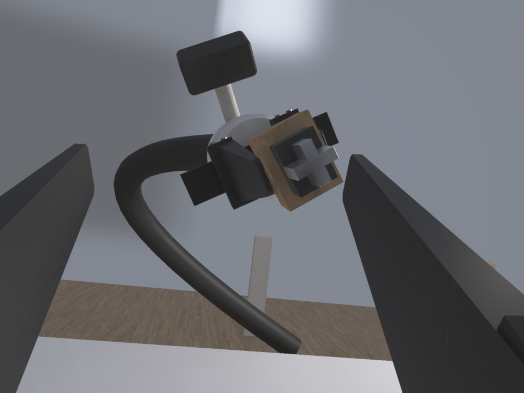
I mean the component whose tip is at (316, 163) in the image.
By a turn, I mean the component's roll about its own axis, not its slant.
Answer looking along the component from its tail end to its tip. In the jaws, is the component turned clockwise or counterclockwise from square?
clockwise
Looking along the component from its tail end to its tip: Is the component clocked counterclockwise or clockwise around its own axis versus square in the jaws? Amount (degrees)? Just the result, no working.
clockwise, 5.1 degrees
